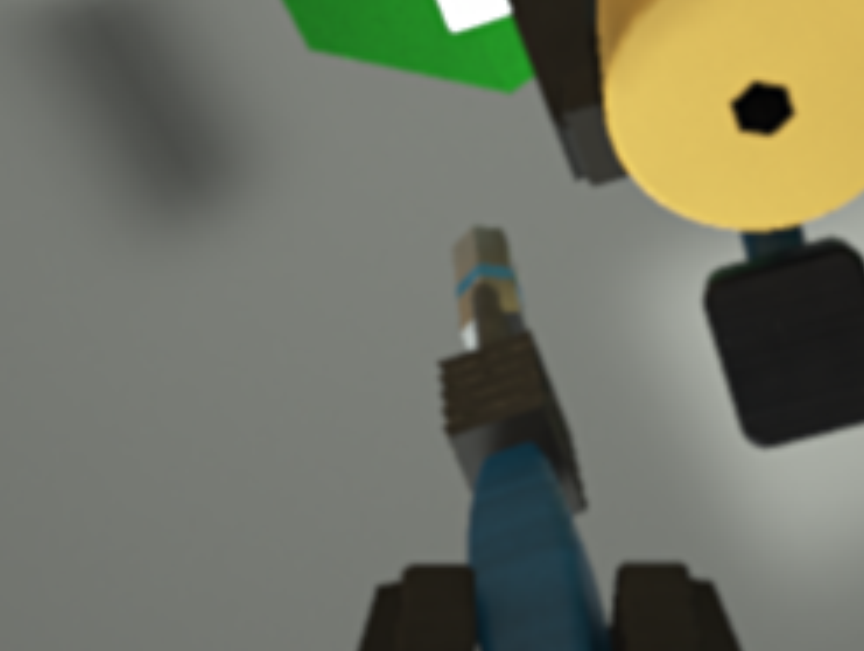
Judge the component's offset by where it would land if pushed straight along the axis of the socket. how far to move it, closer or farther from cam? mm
closer, 8.3 mm

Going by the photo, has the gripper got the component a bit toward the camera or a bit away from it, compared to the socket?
A bit away from the camera, 8.3 mm.

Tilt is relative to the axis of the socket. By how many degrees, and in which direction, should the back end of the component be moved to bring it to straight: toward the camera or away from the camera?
2°, away from the camera

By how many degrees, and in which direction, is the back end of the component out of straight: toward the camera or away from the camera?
2°, toward the camera

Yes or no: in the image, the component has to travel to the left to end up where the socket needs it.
No

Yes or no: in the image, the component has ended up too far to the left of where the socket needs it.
Yes

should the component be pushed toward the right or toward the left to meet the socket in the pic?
toward the right

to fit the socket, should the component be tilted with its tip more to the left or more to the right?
right

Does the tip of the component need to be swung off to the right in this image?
Yes.
